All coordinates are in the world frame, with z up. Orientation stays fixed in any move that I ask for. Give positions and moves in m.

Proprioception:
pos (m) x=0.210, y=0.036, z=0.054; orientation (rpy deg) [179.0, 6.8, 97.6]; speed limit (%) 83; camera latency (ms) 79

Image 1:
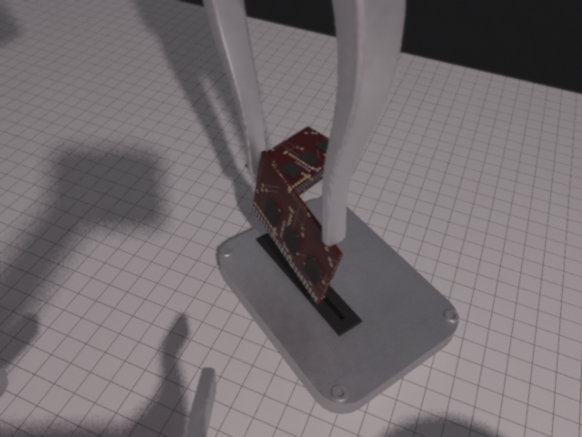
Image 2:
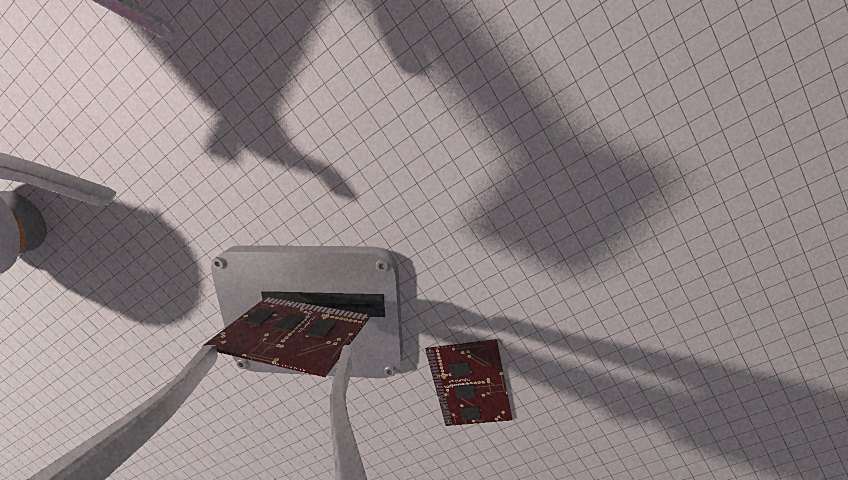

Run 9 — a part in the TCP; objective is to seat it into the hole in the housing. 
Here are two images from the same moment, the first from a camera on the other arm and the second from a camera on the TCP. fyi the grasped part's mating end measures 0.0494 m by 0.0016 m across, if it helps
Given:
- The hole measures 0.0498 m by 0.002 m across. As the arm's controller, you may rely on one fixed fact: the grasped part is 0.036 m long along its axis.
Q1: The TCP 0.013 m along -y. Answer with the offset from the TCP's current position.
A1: x=0.000, y=-0.013, z=0.000
